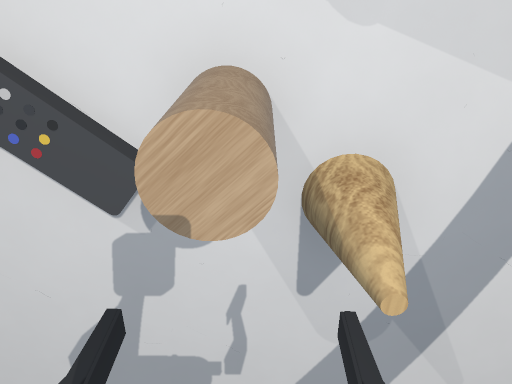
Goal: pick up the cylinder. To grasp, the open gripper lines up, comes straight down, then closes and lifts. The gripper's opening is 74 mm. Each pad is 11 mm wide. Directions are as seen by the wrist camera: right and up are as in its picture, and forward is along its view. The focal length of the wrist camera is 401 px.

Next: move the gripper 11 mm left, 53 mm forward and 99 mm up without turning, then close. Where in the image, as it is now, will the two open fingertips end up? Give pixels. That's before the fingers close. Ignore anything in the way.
[138, 77] and [293, 78]

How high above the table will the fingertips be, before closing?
69 mm

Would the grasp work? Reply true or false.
false

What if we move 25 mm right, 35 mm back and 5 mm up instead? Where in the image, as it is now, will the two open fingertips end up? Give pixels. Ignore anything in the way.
[175, 344] and [464, 347]

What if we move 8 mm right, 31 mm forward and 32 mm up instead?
[167, 222] and [343, 224]

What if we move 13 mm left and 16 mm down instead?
[86, 368] and [300, 371]

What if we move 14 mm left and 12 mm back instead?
[69, 333] and [303, 335]

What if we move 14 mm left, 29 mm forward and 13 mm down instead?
[114, 328] and [291, 330]
